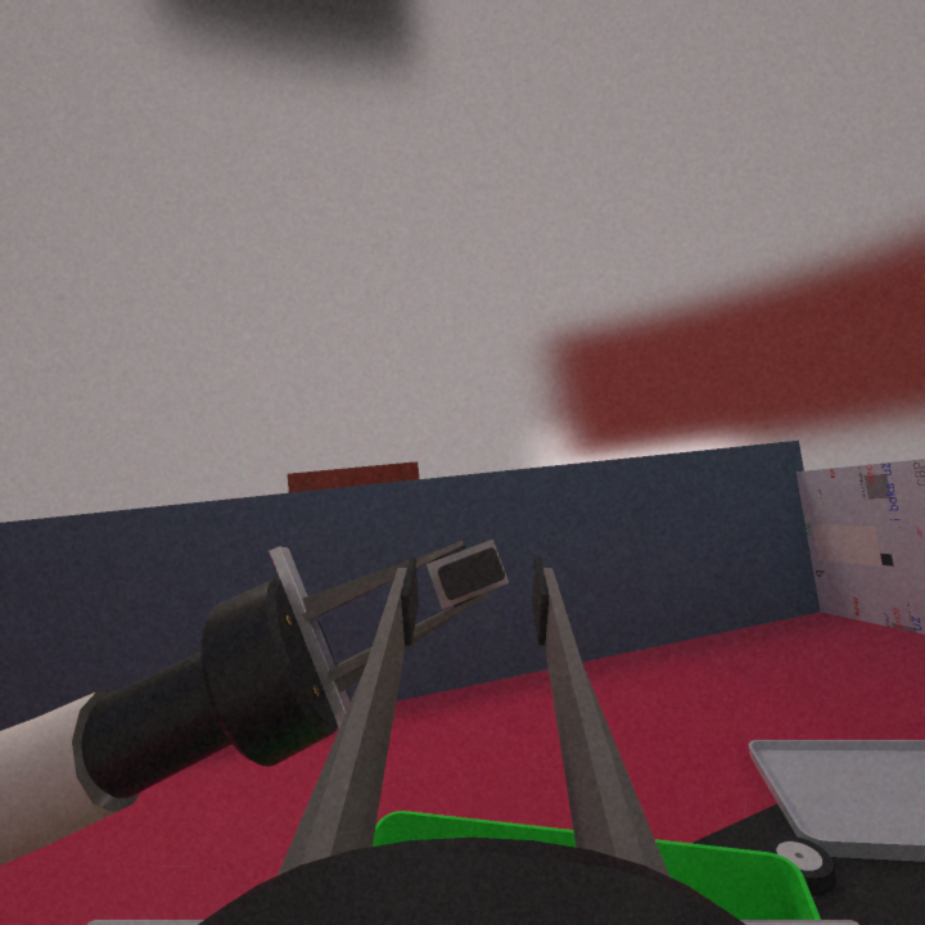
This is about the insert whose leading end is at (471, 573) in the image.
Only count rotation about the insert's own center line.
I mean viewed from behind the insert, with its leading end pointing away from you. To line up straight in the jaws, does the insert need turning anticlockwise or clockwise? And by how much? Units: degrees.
clockwise, 5°

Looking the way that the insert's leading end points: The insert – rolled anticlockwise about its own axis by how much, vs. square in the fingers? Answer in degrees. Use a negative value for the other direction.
5

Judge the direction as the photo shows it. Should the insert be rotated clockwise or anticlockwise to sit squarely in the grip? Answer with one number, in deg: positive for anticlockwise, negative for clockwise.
5

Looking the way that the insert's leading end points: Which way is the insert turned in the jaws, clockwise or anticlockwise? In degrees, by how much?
anticlockwise, 5°
